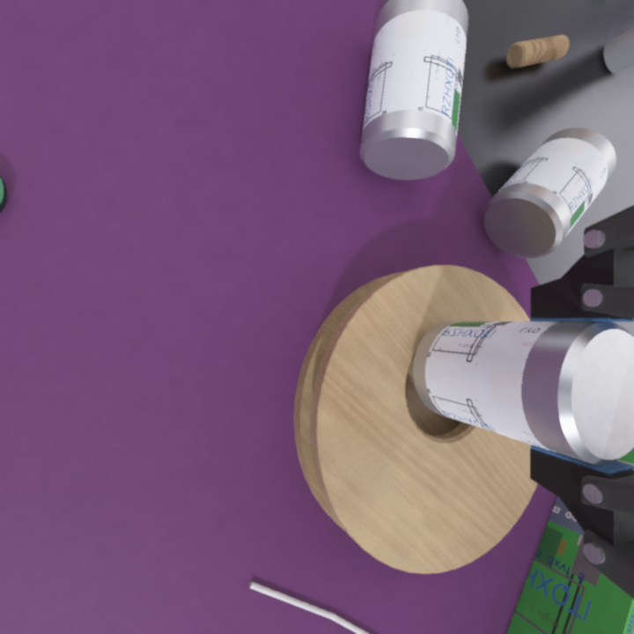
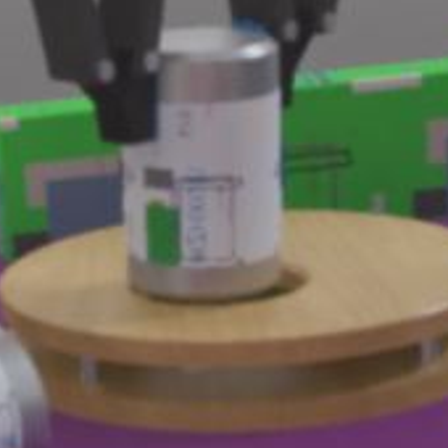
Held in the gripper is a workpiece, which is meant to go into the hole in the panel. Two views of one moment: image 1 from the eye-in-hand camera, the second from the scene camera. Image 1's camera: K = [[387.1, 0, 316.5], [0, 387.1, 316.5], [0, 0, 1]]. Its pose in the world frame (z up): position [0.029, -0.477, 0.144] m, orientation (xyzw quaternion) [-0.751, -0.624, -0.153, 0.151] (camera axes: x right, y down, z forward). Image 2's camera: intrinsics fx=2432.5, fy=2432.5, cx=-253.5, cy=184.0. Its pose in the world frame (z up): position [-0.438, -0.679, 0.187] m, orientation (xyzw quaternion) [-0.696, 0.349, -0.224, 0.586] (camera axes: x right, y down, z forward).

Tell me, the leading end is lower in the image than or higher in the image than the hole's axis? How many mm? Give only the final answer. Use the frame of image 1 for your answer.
higher, 7.6 mm
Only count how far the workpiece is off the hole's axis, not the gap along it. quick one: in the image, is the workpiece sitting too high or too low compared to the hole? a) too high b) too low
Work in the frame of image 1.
a
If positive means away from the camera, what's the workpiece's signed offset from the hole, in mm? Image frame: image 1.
-3.5 mm
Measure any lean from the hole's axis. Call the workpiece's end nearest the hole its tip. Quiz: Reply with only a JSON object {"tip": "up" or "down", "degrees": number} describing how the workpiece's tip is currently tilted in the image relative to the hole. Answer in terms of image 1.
{"tip": "up", "degrees": 2}
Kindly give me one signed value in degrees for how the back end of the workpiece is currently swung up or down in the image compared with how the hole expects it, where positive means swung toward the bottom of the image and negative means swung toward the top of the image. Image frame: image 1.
+2°
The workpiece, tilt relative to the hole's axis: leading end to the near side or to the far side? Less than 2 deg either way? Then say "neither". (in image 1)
neither
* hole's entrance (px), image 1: (449, 387)
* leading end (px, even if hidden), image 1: (448, 367)
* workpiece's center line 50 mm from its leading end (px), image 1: (571, 387)
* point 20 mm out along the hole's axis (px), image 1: (489, 394)
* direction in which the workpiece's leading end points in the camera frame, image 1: [-0.39, 0.01, 0.92]
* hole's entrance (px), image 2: (218, 280)
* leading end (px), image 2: (203, 282)
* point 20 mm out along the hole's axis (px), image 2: (214, 203)
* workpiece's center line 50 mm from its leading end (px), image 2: (199, 84)
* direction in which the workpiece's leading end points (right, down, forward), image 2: [0.06, 0.97, 0.22]
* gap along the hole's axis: 1.7 mm
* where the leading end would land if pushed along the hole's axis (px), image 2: (203, 289)
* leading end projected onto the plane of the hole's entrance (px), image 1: (445, 367)
